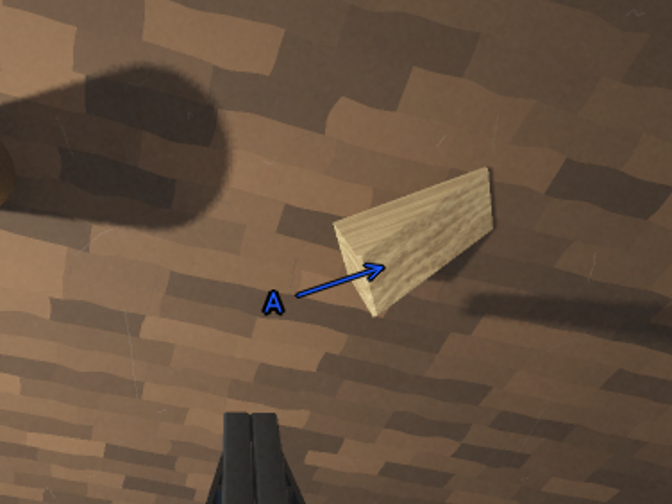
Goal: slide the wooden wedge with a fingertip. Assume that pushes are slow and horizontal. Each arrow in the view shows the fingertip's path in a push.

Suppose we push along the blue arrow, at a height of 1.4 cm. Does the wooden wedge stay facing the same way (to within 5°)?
No
